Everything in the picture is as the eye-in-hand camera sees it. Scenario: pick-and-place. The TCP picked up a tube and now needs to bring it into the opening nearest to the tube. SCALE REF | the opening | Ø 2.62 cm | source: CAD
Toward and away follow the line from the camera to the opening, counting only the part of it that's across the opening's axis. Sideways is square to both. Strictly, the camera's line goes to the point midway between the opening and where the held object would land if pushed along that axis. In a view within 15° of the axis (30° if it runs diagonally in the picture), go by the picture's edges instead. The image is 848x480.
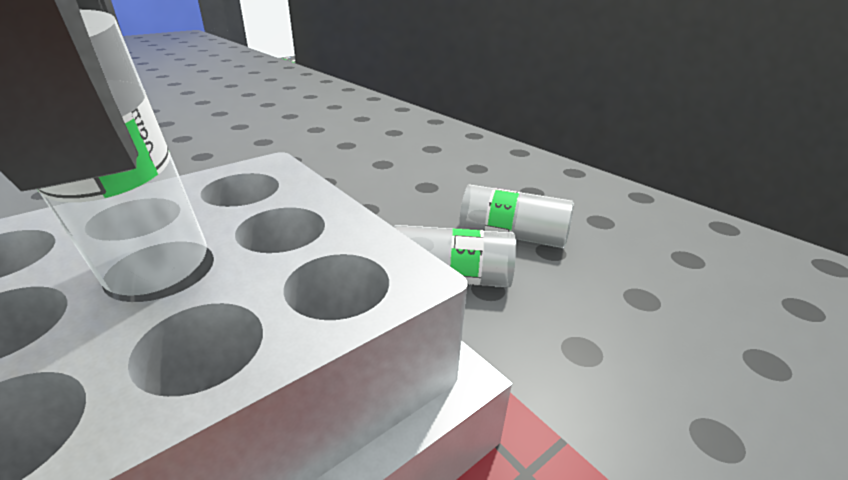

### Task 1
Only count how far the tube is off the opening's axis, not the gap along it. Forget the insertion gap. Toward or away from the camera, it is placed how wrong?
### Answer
Too far away from the camera

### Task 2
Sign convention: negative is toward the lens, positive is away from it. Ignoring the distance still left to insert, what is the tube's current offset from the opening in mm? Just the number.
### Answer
2

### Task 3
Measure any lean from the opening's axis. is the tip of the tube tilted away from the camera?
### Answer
yes

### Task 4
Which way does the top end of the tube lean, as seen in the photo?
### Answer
Left

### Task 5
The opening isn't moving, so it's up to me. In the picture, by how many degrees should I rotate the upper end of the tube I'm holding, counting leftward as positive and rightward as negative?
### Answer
-5.3°

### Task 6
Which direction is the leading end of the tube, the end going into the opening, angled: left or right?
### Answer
right
